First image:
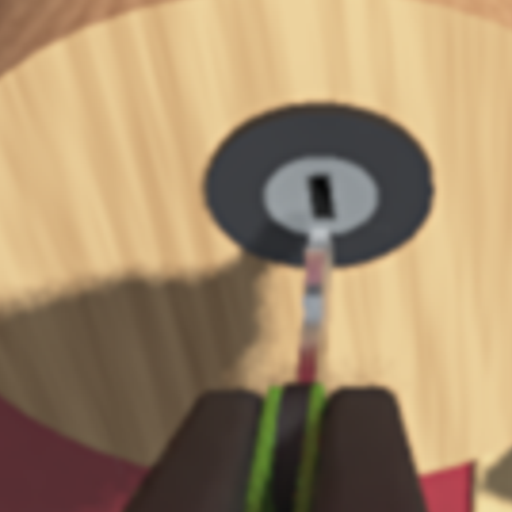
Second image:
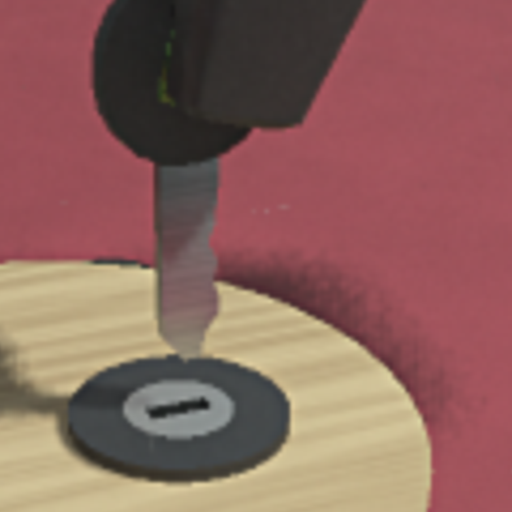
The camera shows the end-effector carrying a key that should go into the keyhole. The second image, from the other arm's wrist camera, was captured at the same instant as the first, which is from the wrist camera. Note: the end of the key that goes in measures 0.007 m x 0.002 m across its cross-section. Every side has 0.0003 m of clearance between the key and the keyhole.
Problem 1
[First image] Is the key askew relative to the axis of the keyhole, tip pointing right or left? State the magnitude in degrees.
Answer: Right, 3.5°
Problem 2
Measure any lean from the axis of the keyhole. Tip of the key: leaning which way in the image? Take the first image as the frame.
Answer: Right
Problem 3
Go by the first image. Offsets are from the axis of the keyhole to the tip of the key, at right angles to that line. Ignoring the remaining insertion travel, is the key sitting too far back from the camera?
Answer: No.
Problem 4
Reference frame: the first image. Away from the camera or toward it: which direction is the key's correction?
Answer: Away from the camera.
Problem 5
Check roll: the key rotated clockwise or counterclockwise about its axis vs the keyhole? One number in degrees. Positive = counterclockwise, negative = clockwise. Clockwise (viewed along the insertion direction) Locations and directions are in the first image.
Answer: 0.9
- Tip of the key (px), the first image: (321, 234)
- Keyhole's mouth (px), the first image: (321, 197)
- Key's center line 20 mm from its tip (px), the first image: (311, 379)
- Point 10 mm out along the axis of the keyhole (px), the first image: (322, 262)
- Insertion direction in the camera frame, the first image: [-0.07, -0.78, 0.62]
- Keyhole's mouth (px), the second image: (178, 408)
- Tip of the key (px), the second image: (189, 355)
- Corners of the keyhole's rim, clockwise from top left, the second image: (144, 409), (204, 397), (213, 407), (152, 420)
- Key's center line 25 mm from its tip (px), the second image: (186, 140)
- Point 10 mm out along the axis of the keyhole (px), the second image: (179, 332)
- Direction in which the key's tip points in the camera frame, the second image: [0.04, 0.82, 0.57]
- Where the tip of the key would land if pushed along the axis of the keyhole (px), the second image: (188, 407)
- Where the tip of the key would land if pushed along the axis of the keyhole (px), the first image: (320, 190)
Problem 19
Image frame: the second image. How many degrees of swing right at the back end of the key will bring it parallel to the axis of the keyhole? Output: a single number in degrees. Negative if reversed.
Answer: 1.3
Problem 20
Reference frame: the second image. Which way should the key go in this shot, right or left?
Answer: It should go left.
